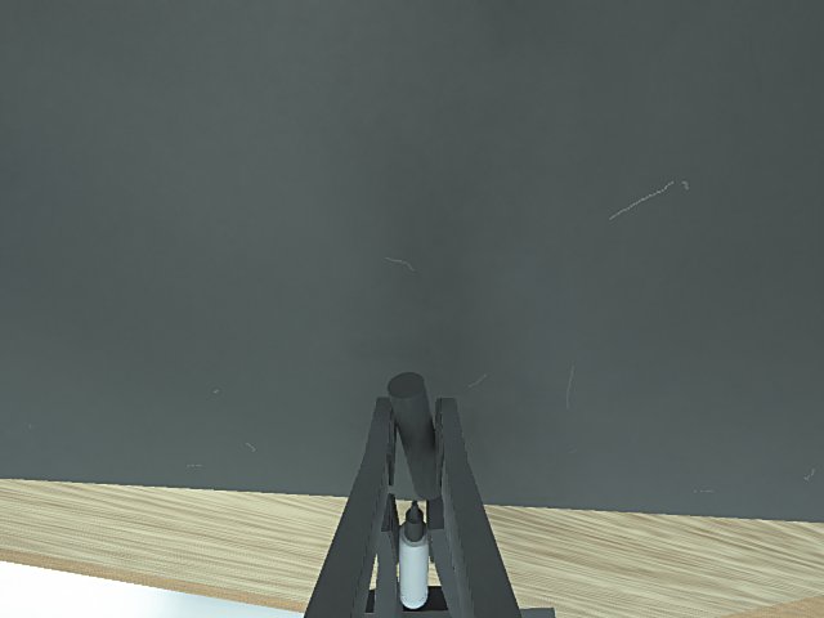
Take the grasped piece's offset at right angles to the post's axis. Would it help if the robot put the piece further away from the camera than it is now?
No
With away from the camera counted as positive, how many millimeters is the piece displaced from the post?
4.2 mm
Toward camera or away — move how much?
4.2 mm toward the camera.
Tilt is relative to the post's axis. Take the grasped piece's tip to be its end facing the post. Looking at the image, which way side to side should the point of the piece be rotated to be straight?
Left
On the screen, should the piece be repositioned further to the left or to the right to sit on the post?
It should be repositioned further to the left.
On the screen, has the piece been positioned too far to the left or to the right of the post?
It has been positioned too far to the right.
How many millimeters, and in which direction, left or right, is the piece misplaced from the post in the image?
5.7 mm, right
